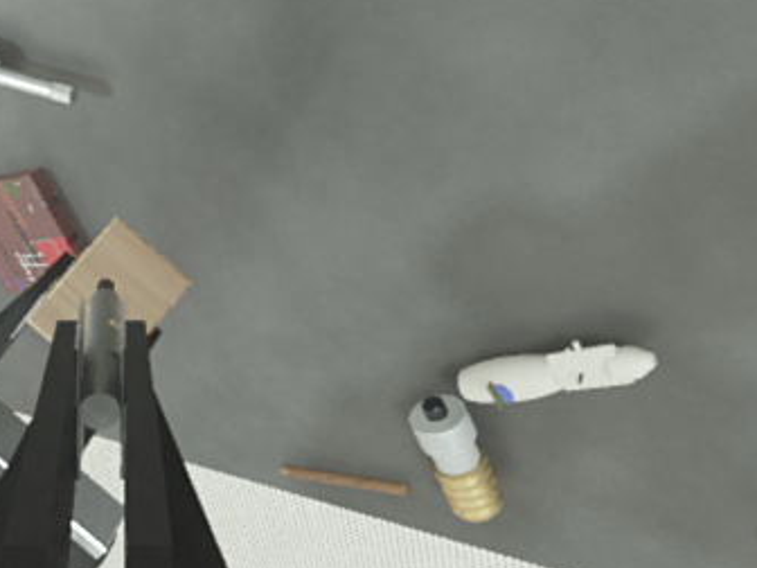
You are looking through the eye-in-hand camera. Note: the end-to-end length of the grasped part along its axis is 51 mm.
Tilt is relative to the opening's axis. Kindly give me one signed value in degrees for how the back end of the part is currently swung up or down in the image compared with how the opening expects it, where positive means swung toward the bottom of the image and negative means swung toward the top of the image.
+19.2°
